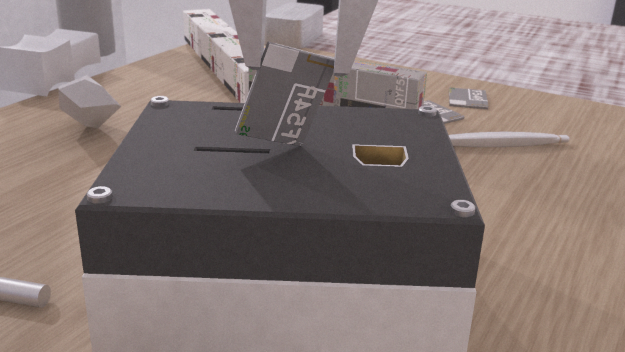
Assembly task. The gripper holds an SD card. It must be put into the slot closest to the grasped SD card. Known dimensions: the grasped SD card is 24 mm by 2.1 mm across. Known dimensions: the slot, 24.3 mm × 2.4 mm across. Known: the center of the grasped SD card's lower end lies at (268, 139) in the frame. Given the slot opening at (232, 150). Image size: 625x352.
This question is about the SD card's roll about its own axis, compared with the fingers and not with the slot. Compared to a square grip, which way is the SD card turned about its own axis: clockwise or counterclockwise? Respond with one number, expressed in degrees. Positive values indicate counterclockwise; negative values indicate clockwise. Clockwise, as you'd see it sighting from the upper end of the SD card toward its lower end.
21.5
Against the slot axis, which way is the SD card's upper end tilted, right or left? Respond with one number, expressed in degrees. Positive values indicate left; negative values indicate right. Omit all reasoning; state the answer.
-19.4
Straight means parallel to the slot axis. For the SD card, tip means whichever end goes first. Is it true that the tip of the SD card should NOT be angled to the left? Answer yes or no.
yes
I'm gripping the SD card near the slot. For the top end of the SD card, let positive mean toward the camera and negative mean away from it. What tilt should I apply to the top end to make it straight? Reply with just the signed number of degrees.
-3.1
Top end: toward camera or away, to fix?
away
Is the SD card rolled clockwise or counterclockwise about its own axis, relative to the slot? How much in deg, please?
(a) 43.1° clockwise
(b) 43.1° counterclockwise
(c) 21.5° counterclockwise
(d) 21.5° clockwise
c
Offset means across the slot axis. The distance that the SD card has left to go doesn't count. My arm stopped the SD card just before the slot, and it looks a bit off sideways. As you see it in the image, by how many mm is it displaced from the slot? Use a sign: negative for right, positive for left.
-12.0 mm
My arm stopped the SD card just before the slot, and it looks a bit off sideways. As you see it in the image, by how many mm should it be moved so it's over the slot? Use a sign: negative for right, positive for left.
+12.0 mm
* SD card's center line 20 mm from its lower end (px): (290, 85)
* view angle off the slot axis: 66.0°
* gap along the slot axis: 0.0039 m
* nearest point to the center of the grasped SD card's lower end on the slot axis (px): (232, 139)
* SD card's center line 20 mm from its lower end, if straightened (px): (269, 81)
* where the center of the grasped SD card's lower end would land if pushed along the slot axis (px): (268, 150)
